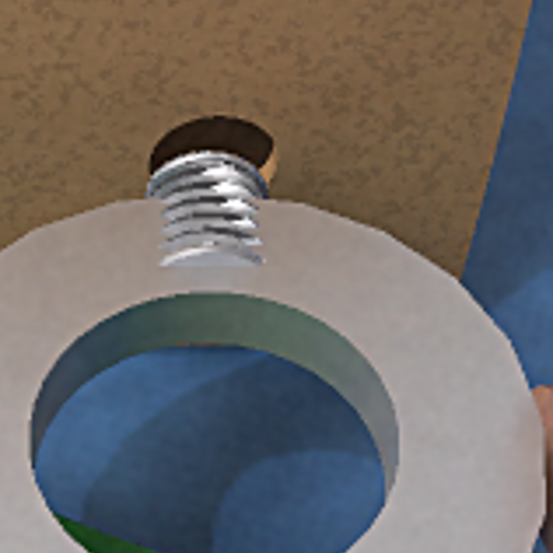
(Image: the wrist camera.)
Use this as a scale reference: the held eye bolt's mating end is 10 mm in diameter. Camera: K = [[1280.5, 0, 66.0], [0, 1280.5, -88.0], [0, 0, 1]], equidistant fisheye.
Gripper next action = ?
Swing the held eye bolt's rear end 3° right, pivoting on its tip. Move the held eye bolt 0.9 mm right and 3.5 mm to the far side. Then push it straight in.
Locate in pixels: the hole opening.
[213, 163]
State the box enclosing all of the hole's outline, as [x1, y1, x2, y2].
[149, 116, 277, 207]
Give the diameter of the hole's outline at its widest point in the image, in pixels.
129
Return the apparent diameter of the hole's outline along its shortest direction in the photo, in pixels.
90
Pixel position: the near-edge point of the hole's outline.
[208, 116]
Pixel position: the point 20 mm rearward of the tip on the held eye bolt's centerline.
[211, 399]
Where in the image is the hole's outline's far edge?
[218, 206]
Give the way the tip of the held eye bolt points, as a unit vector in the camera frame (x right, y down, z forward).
[0.06, -0.55, 0.83]
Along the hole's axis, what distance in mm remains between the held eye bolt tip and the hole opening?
6.6 mm
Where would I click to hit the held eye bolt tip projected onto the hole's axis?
[220, 220]
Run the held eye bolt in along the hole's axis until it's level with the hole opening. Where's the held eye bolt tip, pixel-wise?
[200, 135]
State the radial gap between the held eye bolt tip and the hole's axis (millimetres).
3.6
